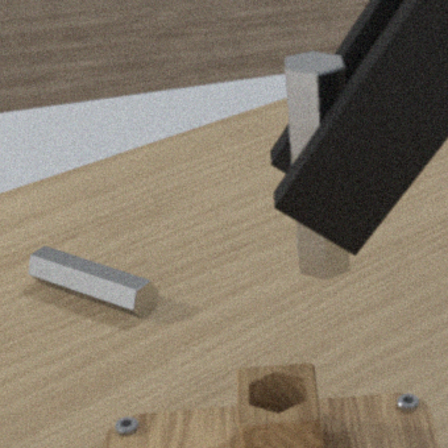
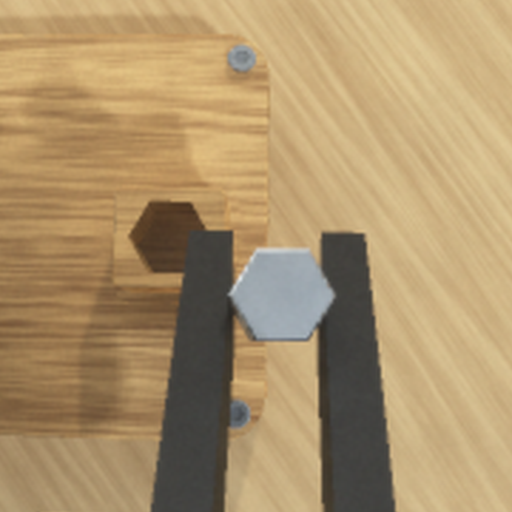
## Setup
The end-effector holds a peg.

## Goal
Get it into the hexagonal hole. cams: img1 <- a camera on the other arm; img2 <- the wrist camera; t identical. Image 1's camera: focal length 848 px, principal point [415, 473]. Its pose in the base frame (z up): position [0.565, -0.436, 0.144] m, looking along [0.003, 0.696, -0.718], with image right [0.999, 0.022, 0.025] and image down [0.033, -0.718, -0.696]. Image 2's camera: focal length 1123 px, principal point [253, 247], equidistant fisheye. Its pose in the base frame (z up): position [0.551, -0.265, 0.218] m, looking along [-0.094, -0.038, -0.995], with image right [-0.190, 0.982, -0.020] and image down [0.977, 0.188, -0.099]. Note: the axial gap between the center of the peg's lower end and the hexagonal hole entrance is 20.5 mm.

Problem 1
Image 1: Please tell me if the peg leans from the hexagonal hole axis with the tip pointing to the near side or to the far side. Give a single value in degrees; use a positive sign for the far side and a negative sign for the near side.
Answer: -2
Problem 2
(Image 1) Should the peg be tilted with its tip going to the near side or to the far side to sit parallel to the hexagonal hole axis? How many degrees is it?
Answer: Far side, 2°
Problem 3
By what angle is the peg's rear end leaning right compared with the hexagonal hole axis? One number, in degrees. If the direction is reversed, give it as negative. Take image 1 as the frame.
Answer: 1
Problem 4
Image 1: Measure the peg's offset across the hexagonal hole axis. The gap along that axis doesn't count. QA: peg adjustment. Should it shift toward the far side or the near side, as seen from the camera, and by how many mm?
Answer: Near side, 19 mm
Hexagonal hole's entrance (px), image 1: [277, 391]
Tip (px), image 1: [323, 266]
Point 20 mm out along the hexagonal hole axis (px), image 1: [268, 319]
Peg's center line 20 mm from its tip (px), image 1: [319, 182]
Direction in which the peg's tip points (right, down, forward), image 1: [-0.03, 0.72, 0.69]
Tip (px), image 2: [270, 306]
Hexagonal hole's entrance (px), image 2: [169, 237]
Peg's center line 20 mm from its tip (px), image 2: [275, 302]
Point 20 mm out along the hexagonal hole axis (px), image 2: [157, 223]
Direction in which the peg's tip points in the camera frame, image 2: [-0.02, 0.08, 1.00]
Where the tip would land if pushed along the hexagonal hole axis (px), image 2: [270, 311]
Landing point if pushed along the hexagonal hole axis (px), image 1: [328, 338]
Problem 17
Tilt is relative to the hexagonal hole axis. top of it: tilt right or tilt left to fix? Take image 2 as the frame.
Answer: left
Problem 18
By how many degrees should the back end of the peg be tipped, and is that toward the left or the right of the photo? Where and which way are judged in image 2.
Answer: 2°, toward the left.
